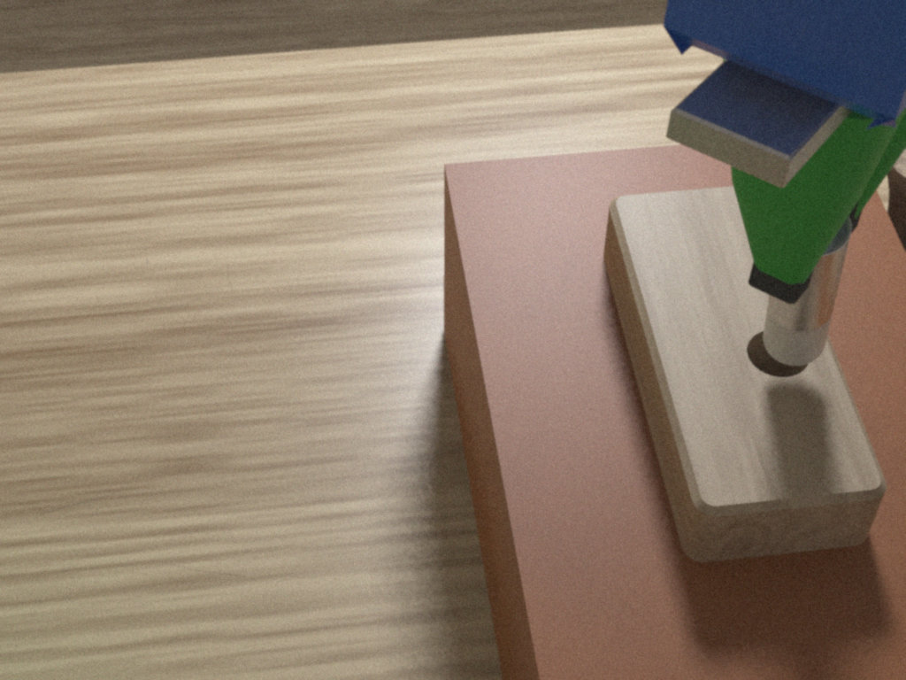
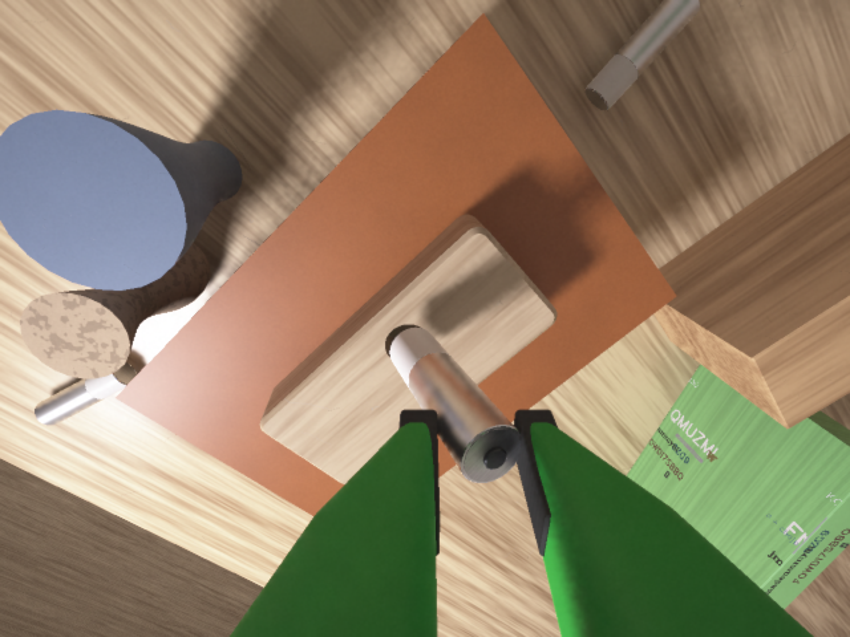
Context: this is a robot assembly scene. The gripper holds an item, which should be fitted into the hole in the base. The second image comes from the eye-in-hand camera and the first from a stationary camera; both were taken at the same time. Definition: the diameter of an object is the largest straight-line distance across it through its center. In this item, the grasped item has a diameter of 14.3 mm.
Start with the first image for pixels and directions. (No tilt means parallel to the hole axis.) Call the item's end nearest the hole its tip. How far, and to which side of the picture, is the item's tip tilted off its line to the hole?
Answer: 2° to the right
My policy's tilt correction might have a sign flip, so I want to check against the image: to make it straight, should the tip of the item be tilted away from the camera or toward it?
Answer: The tip should be tilted toward the camera.
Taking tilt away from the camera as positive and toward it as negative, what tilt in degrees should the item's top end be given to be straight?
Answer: +15°
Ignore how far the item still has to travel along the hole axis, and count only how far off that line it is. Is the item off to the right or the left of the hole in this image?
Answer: The right
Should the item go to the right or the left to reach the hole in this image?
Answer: The left
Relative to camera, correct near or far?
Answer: Far
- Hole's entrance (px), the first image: (778, 353)
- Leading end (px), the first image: (794, 339)
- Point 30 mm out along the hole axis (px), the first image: (801, 265)
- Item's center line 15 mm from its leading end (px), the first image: (800, 308)
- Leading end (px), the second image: (412, 348)
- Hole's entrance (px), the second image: (408, 344)
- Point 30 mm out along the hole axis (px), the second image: (415, 400)
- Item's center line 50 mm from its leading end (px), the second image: (493, 456)
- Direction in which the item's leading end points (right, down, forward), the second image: [-0.36, -0.37, 0.86]
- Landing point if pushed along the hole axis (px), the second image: (410, 336)
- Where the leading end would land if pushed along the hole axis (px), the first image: (788, 361)
